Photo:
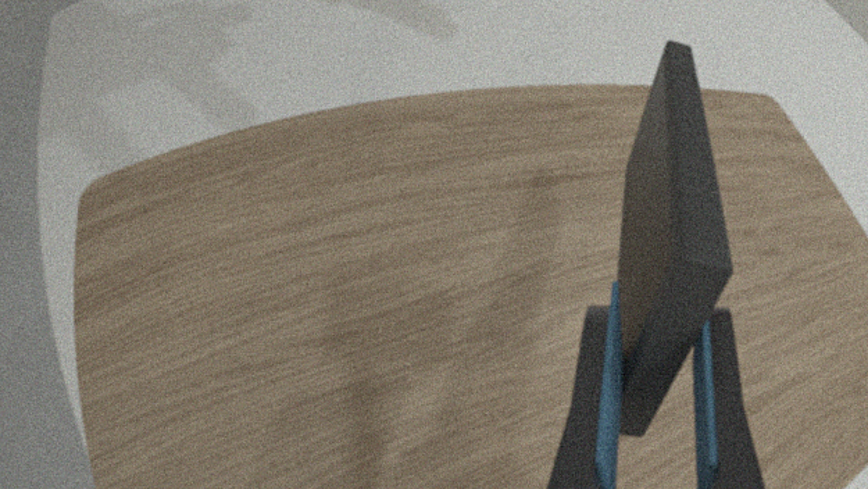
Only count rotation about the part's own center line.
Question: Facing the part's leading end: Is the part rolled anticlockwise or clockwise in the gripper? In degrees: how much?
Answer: 16° anticlockwise

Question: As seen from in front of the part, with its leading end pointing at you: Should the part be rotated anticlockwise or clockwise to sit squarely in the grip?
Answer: Clockwise

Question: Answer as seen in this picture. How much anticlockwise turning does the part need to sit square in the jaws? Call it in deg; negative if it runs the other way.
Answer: 16

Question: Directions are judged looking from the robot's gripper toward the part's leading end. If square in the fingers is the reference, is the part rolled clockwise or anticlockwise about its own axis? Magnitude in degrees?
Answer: 16° clockwise
